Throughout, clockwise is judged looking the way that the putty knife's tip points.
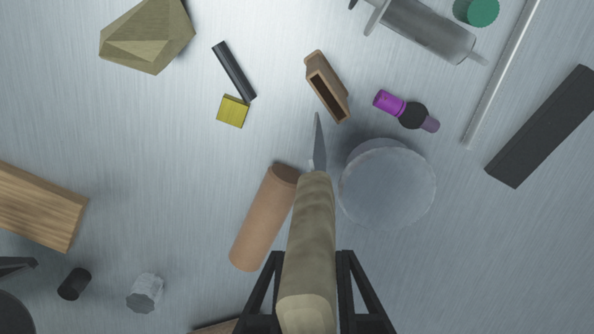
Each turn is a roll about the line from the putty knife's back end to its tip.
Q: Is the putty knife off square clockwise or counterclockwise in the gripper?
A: Counterclockwise
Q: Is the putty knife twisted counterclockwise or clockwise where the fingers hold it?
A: Counterclockwise
